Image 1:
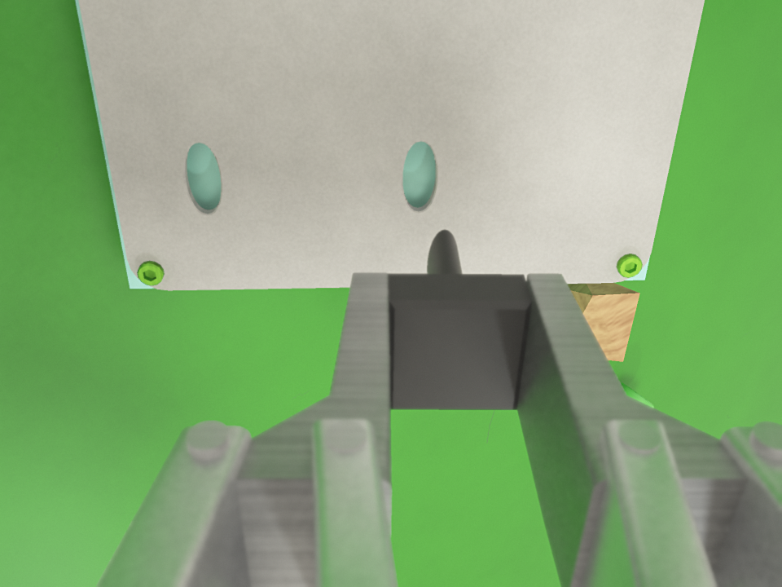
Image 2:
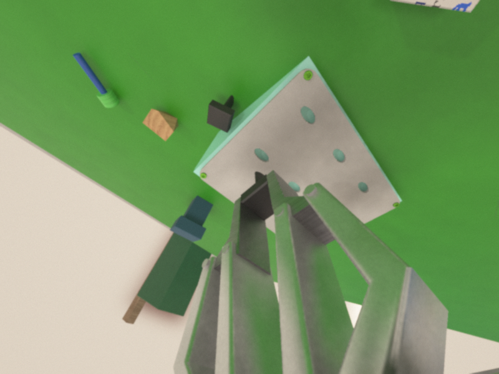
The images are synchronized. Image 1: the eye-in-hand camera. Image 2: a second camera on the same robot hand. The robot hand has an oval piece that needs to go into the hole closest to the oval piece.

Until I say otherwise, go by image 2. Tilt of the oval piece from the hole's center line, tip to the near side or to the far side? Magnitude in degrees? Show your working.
If it were straight, the oval piece would be seen about 34° from end-on
It's seen about 30° from end-on
Its tail end leans 34 - 30 = 4° to the near side, so its tip points to the far side
Answer: far side, 4 degrees
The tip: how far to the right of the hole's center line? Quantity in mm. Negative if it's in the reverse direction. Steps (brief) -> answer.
Tip at [262, 178], hole at [261, 155]
Gap along the axis ≈ 41.0 mm
Pushed straight in, it lands at [259, 154]
Its miss has a component of 2.3 px left
Scale that way ≈ 1.08 px/mm
Offset = 2.3 / 1.08 = 2.1 mm
Answer: -2.1
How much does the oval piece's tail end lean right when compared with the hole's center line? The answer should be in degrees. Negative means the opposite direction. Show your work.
Tip at [262, 178]
30 mm back along its center line: [265, 202]
If it were straight, that would be at [265, 204]
The difference has a component of 0.5 px right
At about 1.61 px/mm, that's 0.5 / 1.61 = 0.3 mm
Its tail end leans asin(0.3 / 30) = 1° that way, so its tip points left
Answer: +1
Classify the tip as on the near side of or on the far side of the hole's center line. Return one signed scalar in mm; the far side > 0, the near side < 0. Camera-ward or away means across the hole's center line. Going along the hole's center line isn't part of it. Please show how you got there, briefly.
Image 2: tip at [262, 178], hole at [261, 155]
Image 1: tip at [442, 265], hole at [419, 177]
Let g be the gap along the axis, d the offset away from image 2's camera, and s the offset to the right in image 2
s ≈ -2.1 mm
In image 2 it looks 17.0 mm out along the axis: 0.45 g + 0.89 d + 0.01 s = 17.0
In image 1 it looks 17.5 mm out along the axis: 0.37 g - 0.59 d - 0.72 s = 17.5
Solving: g = 40.8 mm, d = -1.5 mm
Answer: -1.5
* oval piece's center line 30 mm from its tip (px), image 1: [456, 359]
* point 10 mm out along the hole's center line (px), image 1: [423, 193]
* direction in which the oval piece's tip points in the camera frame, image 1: [-0.01, -0.54, 0.84]
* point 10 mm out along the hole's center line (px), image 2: [262, 160]
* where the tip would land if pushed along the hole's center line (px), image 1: [422, 187]
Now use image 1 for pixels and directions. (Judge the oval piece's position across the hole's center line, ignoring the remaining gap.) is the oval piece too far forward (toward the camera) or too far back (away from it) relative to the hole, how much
too far back, 2.6 mm
